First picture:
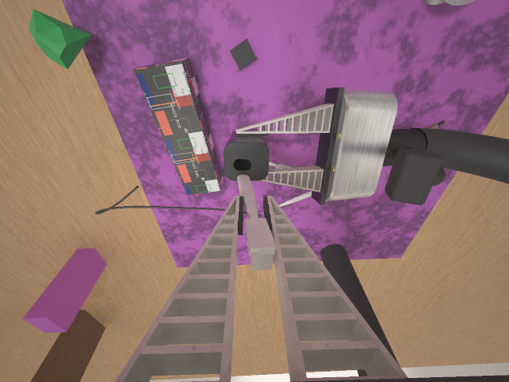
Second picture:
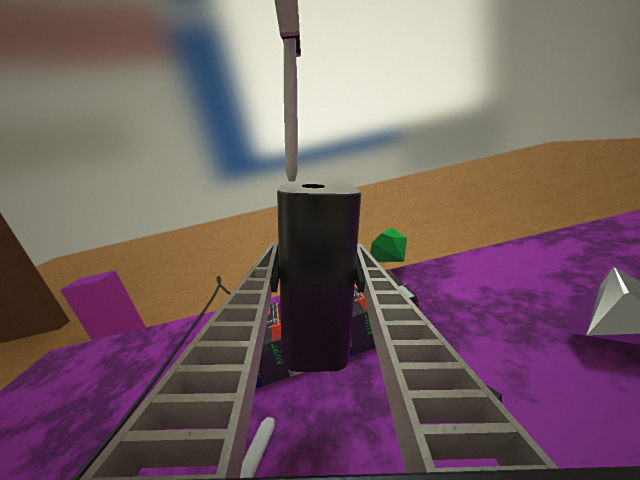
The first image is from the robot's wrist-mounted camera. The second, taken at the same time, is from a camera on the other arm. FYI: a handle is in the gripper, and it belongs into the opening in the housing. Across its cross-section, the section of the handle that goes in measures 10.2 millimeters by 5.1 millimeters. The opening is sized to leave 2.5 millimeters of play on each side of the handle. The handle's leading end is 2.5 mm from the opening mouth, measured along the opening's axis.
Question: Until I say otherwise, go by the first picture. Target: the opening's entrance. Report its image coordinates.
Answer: (242, 164)

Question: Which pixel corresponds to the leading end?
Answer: (242, 176)

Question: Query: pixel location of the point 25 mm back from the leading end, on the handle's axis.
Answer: (245, 187)

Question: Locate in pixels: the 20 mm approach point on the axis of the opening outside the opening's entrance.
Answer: (241, 172)

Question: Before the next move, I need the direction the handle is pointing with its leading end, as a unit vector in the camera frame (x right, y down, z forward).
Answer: [-0.14, -0.39, 0.91]

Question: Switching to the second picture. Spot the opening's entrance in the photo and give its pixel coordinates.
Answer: (313, 186)

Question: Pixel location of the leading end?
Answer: (292, 179)

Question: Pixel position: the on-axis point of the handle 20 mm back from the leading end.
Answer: (291, 130)

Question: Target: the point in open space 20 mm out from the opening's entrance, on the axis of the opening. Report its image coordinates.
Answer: (314, 137)

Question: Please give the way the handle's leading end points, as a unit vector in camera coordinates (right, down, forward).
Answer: [-0.03, 0.90, 0.42]

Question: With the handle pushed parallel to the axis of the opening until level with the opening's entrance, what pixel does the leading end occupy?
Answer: (292, 185)

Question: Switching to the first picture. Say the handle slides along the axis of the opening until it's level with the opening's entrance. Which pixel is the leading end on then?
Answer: (242, 175)

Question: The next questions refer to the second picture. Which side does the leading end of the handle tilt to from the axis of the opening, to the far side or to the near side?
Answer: Far side

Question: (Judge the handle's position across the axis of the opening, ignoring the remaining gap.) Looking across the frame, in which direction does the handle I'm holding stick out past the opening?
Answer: To the left.

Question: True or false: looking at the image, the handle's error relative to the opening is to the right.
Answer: False
